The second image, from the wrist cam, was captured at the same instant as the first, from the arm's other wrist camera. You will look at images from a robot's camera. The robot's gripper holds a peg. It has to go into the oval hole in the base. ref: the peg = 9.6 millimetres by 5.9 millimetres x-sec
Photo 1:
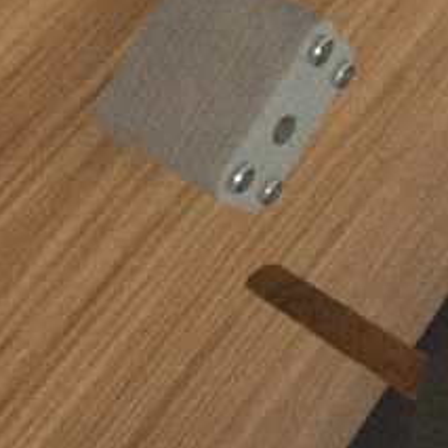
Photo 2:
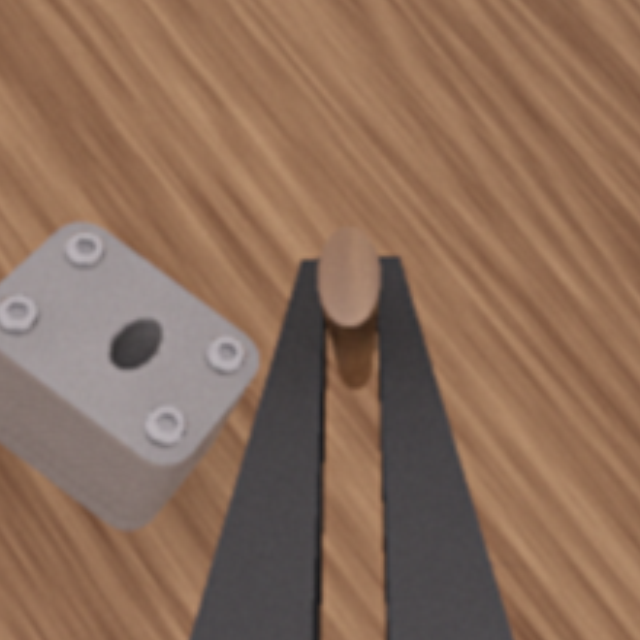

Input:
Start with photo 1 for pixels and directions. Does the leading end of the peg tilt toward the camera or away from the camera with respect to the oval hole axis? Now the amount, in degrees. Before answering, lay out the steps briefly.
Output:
If it were straight, the peg would be seen about 72° from end-on
It's seen about 42° from end-on
Its rear end leans 72 - 42 = 30° toward the camera, so its leading end points away from the camera
Answer: Away, 30°
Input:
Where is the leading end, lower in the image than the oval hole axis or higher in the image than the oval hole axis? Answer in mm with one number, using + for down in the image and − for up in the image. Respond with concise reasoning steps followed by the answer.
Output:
Leading end at (265, 277), oval hole at (286, 131)
Gap along the axis ≈ 6.0 mm
Pushed straight in, it lands at (241, 263)
Its miss has a component of 135.2 px down in the image
Scale that way ≈ 4.98 px/mm
Offset = 135.2 / 4.98 = 27.1 mm
Answer: 27.1
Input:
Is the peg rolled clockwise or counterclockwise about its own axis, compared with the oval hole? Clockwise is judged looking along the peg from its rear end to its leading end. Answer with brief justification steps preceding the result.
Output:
Across its leading end, its midline runs from (245, 284) to (284, 271)
Matched to the oval hole, that would run from (248, 271) to (281, 283)
So it's rolled about 37° counterclockwise
Answer: Counterclockwise
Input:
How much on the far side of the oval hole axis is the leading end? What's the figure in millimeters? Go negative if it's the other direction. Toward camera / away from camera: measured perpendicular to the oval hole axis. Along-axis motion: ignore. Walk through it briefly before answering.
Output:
Photo 1: leading end at (265, 277), oval hole at (286, 131)
Photo 2: leading end at (355, 359), oval hole at (137, 342)
Let g be the gap along the axis, d the offset away from photo 1's camera, and s the offset downward in photo 1
s ≈ 27.2 mm
In photo 1 it looks 11.6 mm out along the axis: 0.93 g + 0.38 d - 0.03 s = 11.6
In photo 2 it looks 9.5 mm out along the axis: 0.49 g + 0.81 d - 0.31 s = 9.5
Solving: g = 5.7 mm, d = 18.7 mm
Answer: 18.7
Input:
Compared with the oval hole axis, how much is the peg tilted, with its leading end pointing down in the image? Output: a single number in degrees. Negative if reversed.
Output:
1
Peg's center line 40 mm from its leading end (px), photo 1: (391, 359)
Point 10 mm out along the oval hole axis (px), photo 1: (329, 158)
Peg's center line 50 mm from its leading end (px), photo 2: (352, 319)
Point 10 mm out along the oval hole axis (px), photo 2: (151, 310)
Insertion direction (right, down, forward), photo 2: [-0.40, 0.60, 0.70]
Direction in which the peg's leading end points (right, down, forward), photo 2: [-0.09, 0.29, 0.95]
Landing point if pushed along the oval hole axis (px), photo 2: (343, 376)
